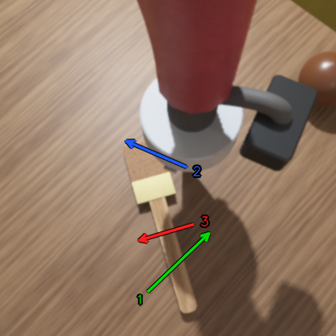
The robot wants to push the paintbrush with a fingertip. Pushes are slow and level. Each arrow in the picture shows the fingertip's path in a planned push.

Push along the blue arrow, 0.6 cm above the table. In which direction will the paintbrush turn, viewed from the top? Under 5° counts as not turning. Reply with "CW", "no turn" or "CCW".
CCW
